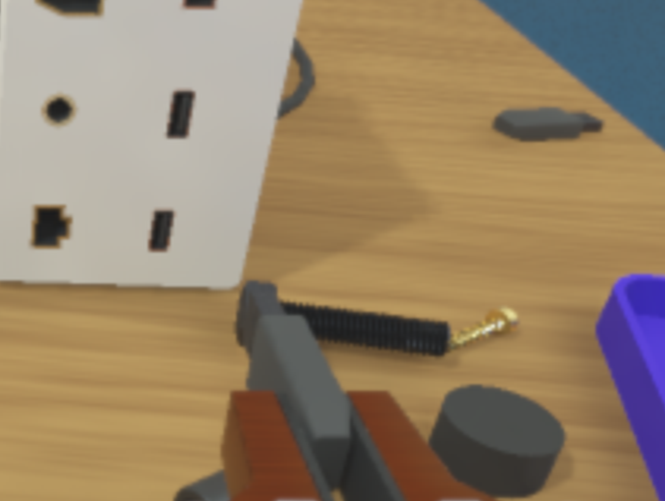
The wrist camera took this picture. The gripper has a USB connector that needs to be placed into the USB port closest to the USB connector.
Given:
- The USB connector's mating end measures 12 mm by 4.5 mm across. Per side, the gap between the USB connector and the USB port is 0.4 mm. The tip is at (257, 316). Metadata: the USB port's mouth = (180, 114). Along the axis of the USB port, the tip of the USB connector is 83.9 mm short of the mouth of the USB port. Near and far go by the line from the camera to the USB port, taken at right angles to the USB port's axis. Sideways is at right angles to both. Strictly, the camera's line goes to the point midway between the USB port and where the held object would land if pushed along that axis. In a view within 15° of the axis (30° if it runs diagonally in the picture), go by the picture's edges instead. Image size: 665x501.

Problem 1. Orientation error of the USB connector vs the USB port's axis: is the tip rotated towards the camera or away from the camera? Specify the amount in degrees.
0.0°

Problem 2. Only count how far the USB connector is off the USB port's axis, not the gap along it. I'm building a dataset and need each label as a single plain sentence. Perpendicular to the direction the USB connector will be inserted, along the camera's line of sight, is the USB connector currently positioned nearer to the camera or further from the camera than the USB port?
It is positioned further from the camera.

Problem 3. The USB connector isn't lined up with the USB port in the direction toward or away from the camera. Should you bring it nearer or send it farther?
Nearer

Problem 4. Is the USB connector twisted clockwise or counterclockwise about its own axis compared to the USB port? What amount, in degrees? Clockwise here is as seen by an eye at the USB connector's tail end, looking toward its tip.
Counterclockwise, 2.3°

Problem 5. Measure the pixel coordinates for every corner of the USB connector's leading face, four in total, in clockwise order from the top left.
(250, 289), (273, 289), (263, 341), (240, 341)

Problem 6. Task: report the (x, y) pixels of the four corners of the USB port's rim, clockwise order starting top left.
(174, 91), (194, 92), (186, 138), (166, 137)

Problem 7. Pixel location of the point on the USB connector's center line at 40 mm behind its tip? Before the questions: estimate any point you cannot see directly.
(320, 451)

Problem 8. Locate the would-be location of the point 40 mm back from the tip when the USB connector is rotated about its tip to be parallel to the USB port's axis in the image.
(320, 451)

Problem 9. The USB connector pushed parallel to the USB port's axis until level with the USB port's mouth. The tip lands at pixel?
(176, 145)
